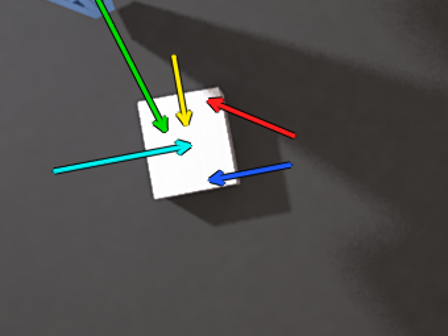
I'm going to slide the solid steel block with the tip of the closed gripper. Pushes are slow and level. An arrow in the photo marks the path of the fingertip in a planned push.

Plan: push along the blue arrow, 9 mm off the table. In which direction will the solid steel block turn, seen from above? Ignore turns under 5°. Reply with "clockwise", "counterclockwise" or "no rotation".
clockwise
